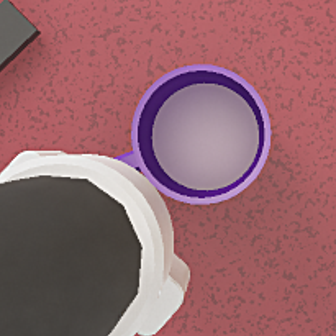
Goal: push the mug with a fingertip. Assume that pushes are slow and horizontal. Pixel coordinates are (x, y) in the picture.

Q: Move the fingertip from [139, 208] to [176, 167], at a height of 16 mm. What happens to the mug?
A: It slides along with almost no turn.
